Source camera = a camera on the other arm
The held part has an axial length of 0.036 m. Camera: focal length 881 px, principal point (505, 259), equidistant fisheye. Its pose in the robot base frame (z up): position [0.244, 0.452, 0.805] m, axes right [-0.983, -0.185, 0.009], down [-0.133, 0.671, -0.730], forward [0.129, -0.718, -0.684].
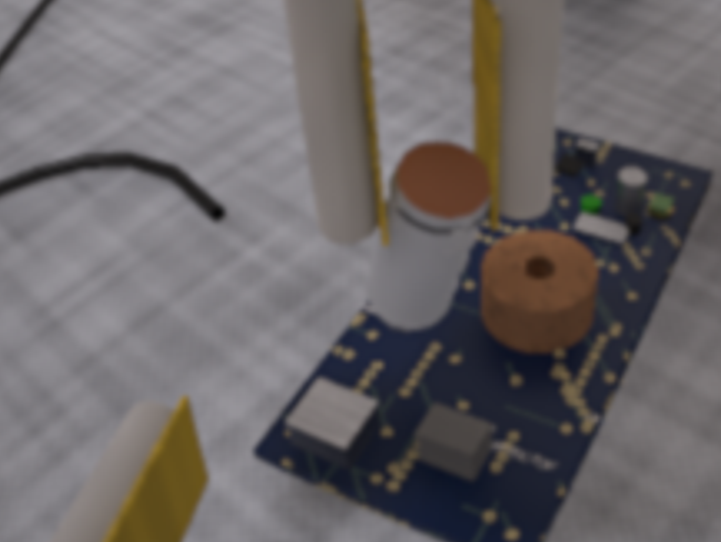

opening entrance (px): (539, 267)
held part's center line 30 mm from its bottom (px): (434, 207)
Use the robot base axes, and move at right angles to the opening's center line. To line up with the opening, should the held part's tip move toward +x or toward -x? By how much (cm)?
-x, 1.87 cm
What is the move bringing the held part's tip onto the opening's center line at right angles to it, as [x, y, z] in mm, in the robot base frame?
[-18.7, -16.5, 0.0]
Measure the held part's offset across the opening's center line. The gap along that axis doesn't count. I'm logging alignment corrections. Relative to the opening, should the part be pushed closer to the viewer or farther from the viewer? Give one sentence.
It should be pushed farther from the viewer.
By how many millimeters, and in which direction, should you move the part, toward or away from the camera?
11.8 mm away from the camera
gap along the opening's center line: 0.11 cm
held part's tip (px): (400, 319)
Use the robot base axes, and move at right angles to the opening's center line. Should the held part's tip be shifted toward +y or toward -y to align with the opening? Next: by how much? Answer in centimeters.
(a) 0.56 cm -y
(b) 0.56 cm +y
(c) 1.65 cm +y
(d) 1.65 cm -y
d
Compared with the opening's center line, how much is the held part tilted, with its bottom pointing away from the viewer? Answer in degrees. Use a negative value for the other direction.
+15.6
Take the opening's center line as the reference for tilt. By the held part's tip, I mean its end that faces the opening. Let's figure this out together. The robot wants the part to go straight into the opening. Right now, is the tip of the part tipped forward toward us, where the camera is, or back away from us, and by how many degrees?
Back away from us, 15.6 degrees.
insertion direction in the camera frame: [-0.01, 0.73, 0.68]
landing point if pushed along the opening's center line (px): (400, 324)
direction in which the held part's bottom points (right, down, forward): [-0.24, 0.51, 0.82]
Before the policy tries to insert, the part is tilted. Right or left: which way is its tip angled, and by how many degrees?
Left, 12.8 degrees
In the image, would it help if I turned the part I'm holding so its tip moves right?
Yes
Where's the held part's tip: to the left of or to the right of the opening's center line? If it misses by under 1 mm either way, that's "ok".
left
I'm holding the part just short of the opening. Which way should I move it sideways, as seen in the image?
Right.
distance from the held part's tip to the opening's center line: 2.49 cm
